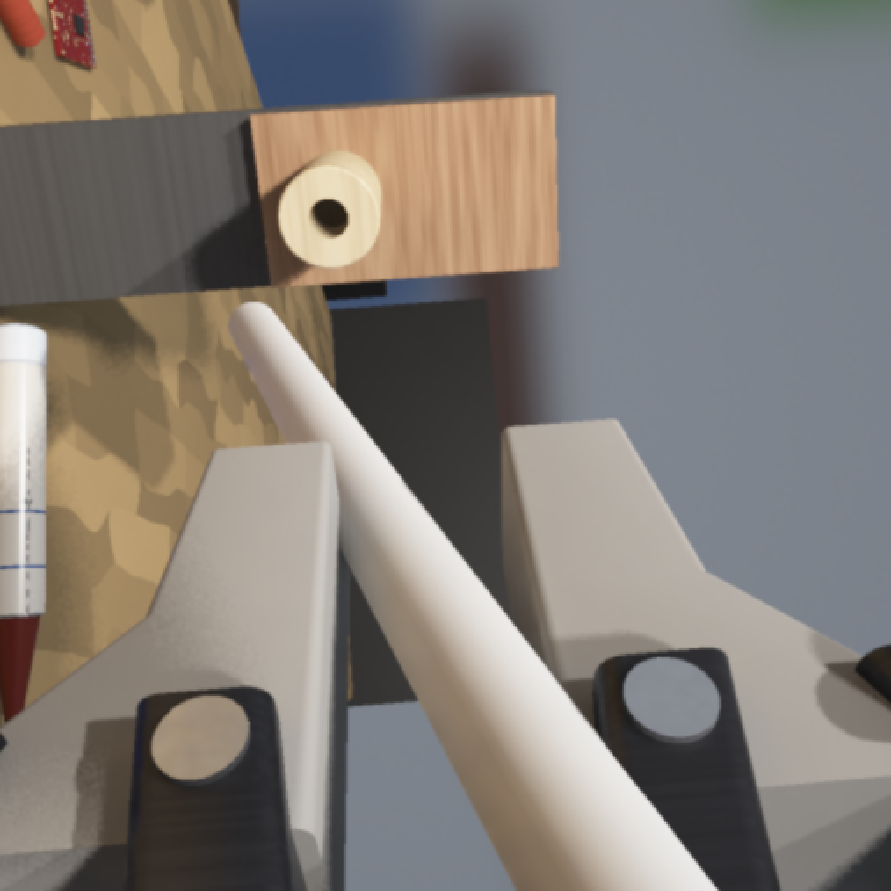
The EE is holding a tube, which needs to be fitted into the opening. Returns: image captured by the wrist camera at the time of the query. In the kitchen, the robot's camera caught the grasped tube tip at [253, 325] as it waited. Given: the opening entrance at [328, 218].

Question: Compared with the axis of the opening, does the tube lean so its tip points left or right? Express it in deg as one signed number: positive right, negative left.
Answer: -16
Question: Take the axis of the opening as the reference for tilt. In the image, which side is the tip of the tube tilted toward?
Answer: Left
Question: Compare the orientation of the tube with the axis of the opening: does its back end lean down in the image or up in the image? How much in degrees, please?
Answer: Up, 1°
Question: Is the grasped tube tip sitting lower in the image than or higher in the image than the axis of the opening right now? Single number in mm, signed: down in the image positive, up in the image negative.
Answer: 9.3
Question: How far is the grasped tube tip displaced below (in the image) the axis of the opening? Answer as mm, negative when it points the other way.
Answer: 9.3
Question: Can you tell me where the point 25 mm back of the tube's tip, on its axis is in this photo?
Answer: [282, 371]
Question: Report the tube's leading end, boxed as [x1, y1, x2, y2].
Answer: [228, 302, 277, 349]
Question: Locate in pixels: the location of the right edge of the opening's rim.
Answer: [349, 218]
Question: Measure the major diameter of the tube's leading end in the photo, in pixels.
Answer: 49 px
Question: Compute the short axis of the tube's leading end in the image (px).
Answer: 47 px
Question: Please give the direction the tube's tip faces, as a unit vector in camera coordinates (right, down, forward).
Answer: [-0.32, -0.30, 0.90]
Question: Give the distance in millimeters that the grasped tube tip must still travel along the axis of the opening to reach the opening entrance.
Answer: Can't tell exactly when looking along the axis: roughly 32 to 51 mm. A look from the side would settle it.
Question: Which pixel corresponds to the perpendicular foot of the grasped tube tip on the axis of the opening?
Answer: [310, 261]
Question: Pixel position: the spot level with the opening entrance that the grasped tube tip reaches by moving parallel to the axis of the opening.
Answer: [284, 269]
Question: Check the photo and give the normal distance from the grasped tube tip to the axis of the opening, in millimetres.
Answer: 12.7 mm
